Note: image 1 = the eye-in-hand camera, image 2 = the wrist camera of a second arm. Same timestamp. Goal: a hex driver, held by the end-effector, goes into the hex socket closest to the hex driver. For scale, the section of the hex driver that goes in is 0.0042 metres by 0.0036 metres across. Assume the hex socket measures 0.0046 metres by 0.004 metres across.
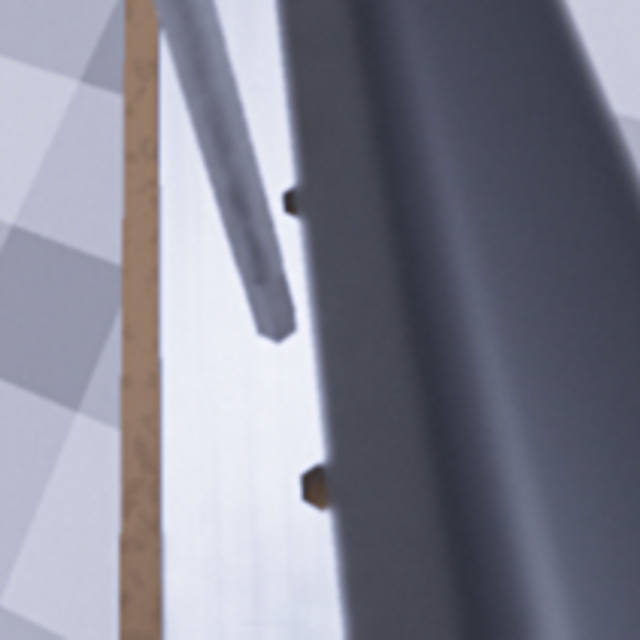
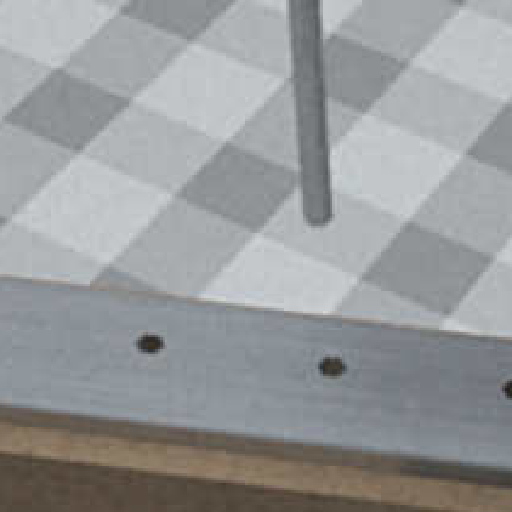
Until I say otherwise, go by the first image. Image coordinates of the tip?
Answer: (277, 323)

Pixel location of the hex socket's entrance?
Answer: (320, 487)

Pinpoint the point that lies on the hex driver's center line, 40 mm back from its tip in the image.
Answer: (193, 34)

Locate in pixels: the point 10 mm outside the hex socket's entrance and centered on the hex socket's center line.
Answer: (307, 448)

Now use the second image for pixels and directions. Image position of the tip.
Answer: (318, 219)

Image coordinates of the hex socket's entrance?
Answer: (332, 367)

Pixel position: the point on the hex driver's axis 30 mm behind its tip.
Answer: (306, 38)

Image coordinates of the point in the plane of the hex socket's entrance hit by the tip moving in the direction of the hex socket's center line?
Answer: (309, 363)

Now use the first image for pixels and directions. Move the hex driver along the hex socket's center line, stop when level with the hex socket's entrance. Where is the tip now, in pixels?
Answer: (318, 448)

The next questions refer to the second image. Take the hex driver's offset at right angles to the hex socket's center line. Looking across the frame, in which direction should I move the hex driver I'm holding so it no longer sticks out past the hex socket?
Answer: To the right.

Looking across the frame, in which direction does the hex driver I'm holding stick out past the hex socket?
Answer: To the left.

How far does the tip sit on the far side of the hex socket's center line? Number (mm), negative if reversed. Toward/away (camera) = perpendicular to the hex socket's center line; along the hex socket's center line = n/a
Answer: 0

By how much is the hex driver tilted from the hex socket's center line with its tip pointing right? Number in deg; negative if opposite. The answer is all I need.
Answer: 5

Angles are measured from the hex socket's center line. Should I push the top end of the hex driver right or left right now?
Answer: Right
